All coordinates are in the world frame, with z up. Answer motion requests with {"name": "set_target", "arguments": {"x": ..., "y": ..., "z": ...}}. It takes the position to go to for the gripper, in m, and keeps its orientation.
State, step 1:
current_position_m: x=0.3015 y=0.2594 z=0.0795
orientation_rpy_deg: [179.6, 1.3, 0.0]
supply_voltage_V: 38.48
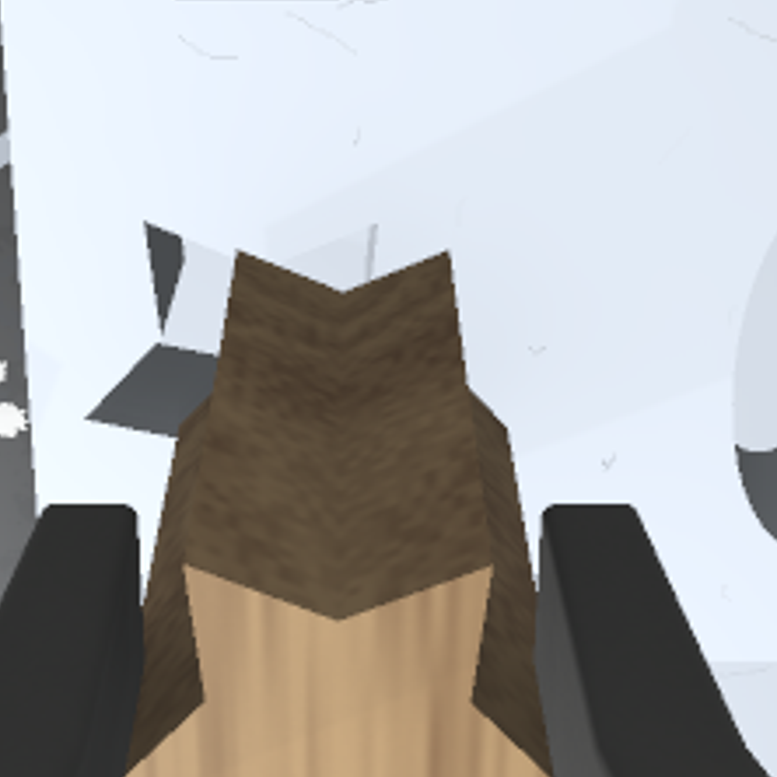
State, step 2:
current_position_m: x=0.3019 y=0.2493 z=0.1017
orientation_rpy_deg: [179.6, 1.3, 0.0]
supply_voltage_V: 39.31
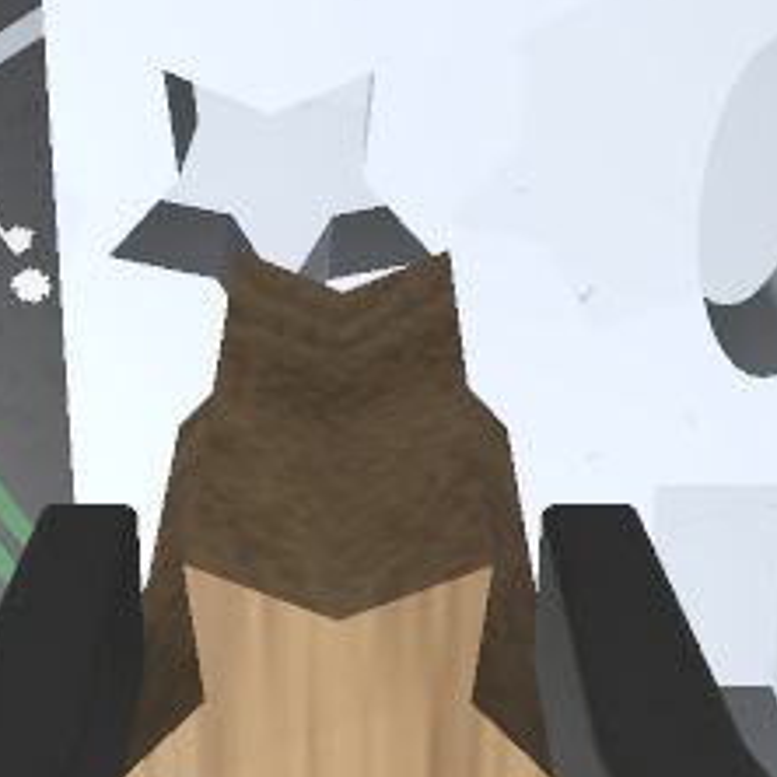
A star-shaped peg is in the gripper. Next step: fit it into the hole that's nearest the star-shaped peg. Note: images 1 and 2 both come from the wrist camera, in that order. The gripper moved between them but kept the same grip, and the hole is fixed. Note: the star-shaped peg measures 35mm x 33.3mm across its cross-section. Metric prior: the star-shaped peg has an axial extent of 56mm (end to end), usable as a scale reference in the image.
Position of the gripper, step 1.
x=0.3015 y=0.2594 z=0.0795

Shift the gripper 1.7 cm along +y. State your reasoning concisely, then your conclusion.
Now at x=0.3019 y=0.2493 z=0.1017
Move by x=0.0000 y=0.0170 z=0.0000
x: 0.3019 + 0.0000 = 0.3019
y: 0.2493 + 0.0170 = 0.2663
z: 0.1017 + 0.0000 = 0.1017
=> {"name": "set_target", "arguments": {"x": 0.3019, "y": 0.2663, "z": 0.1017}}

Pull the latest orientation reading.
[179.6, 1.3, 0.0]
